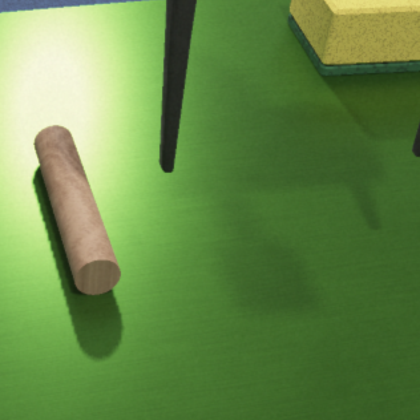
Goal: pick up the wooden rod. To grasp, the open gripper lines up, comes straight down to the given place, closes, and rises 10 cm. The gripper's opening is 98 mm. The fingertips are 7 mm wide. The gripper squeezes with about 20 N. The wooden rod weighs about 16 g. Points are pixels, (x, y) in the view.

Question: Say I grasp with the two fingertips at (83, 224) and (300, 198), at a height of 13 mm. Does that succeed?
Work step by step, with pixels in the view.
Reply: Way in: a finger hits the wooden rod at (84, 216).
Answer: No.
